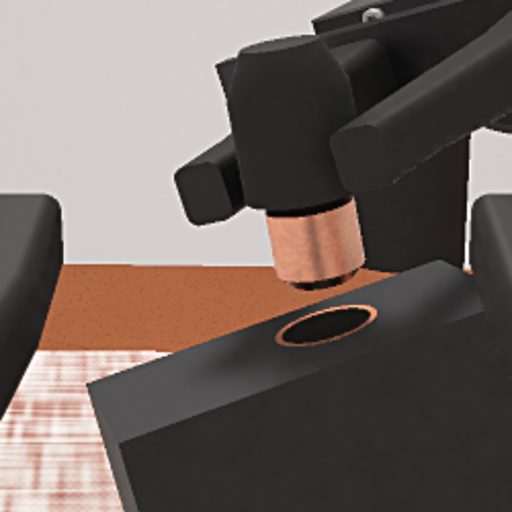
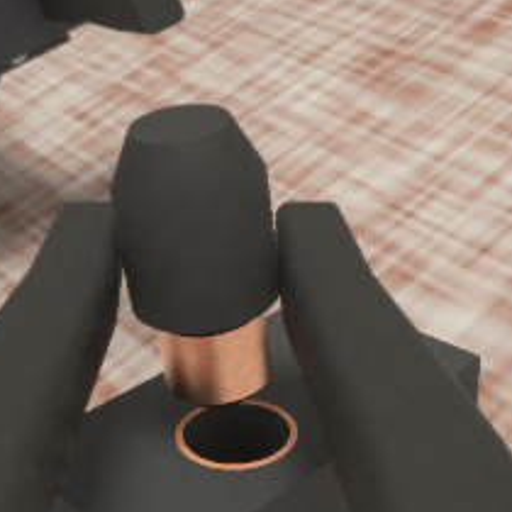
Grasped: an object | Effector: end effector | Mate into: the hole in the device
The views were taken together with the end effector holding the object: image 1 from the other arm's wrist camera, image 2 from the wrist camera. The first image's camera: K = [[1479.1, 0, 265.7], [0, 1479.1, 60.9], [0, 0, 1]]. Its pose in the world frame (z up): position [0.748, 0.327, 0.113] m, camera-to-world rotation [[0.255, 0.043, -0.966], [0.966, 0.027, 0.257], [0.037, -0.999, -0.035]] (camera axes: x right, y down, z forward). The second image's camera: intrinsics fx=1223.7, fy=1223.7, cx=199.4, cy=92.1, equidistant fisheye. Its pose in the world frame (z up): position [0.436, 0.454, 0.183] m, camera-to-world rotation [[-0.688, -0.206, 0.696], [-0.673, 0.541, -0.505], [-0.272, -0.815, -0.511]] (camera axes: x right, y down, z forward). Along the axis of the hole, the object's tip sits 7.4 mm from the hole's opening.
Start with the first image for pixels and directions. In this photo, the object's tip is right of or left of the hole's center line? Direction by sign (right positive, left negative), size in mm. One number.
1

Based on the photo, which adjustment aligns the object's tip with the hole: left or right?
left

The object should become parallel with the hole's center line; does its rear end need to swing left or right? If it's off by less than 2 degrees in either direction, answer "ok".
left

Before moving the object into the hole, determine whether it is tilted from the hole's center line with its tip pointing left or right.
left

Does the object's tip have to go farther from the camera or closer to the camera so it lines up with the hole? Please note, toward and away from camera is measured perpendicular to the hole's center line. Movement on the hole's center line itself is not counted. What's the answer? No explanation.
farther

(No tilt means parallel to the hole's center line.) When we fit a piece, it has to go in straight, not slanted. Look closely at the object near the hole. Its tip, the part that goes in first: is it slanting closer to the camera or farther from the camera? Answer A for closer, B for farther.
B

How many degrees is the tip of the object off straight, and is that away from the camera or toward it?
2°, away from the camera
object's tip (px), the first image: (323, 279)
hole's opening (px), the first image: (326, 325)
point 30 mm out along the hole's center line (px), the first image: (274, 140)
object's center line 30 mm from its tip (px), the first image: (287, 88)
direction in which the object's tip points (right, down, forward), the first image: [0.18, 0.97, 0.14]
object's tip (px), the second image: (220, 386)
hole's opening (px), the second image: (236, 433)
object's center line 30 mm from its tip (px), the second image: (187, 177)
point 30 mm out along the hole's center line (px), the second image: (227, 229)
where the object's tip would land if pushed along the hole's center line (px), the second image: (222, 433)
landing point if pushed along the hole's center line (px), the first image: (335, 324)
